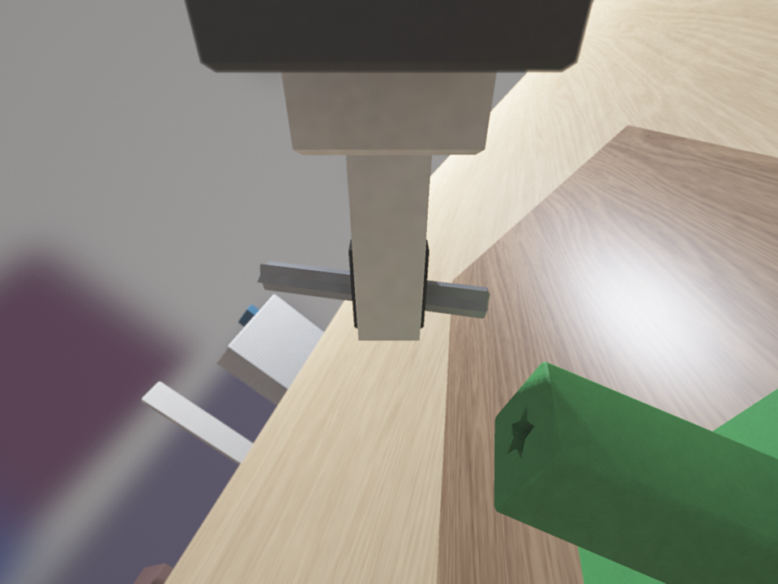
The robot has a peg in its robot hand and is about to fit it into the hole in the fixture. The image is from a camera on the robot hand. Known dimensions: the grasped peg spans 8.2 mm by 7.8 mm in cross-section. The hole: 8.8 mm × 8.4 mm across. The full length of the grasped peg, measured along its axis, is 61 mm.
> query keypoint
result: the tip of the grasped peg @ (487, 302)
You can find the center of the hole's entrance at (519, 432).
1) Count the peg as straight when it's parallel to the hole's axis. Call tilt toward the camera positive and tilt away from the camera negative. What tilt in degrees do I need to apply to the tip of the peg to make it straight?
-8.8°
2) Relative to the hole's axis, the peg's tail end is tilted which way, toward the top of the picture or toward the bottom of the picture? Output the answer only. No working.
down
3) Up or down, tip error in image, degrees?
Up 14.9°
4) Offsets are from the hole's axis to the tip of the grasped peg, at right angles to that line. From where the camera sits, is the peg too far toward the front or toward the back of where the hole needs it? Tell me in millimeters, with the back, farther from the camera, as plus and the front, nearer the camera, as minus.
+29.7 mm
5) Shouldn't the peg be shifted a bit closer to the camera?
Yes
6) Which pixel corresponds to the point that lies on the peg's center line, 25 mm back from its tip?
(390, 290)
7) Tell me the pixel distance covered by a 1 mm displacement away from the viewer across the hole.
2.9
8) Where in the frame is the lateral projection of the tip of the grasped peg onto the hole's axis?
(486, 418)
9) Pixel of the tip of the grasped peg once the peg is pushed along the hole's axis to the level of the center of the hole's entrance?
(510, 312)
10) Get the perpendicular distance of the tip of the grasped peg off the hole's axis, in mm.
36.8
